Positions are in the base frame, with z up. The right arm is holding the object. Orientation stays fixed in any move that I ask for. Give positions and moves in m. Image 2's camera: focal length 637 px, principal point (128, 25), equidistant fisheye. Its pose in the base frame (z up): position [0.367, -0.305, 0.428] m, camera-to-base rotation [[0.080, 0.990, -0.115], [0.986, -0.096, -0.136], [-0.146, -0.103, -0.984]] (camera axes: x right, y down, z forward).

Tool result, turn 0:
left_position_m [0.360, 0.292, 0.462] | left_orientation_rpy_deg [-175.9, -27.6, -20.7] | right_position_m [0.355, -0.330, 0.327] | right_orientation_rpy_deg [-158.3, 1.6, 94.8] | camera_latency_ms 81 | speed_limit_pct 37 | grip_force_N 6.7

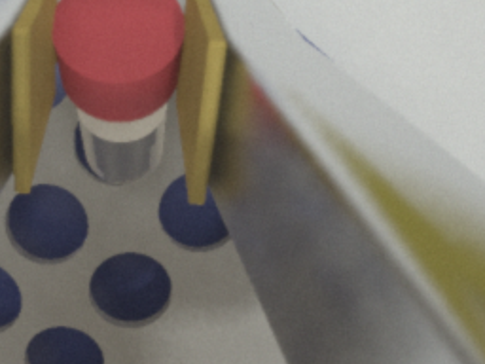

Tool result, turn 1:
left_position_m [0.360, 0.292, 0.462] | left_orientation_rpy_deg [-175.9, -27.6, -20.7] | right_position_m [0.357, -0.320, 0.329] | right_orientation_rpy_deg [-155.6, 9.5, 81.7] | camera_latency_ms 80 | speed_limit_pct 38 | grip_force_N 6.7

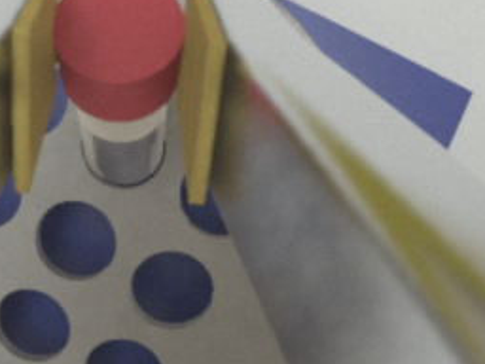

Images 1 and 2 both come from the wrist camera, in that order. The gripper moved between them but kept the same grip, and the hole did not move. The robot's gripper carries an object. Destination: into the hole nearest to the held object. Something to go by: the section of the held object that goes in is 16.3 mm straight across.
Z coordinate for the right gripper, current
0.329

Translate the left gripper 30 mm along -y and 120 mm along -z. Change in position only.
[0.000, -0.030, -0.120]
